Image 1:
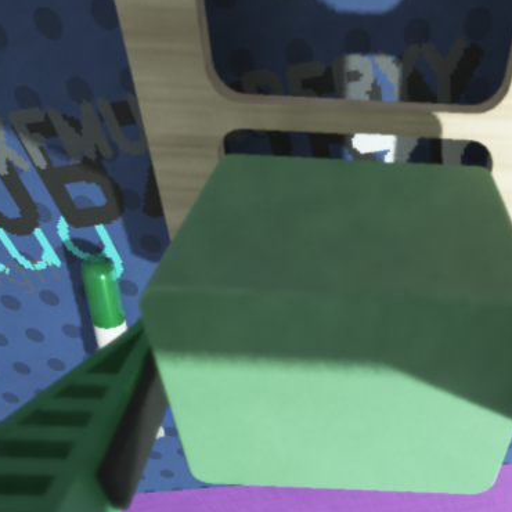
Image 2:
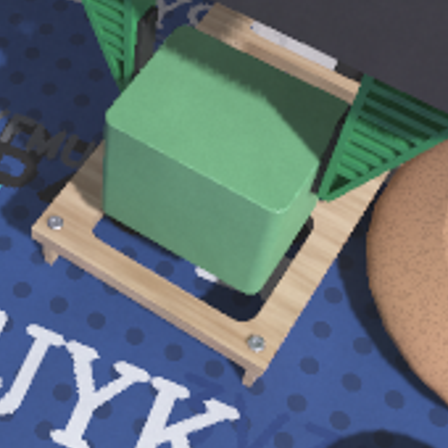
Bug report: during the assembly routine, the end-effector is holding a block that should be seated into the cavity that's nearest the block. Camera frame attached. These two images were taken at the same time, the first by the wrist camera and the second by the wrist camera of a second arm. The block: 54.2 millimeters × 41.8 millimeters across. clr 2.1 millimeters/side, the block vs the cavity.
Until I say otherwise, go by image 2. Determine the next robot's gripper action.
It's lined up and straight, so slide it straight in.
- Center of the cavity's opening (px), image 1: (353, 238)
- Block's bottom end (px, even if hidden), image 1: (352, 257)
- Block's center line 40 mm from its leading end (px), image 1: (345, 383)
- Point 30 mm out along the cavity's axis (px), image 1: (350, 312)
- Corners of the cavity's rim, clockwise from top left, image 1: (213, 127), (499, 140), (459, 321), (240, 313)
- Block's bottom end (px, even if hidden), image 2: (208, 203)
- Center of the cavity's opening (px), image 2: (202, 224)
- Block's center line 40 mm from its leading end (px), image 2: (225, 125)
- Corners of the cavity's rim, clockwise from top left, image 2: (161, 132), (320, 218), (248, 329), (83, 230)
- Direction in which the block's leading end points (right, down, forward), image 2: [0.04, 0.54, 0.84]
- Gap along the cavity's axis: 11.2 mm
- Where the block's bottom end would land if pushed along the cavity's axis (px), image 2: (204, 221)
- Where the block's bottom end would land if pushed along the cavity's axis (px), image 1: (353, 233)
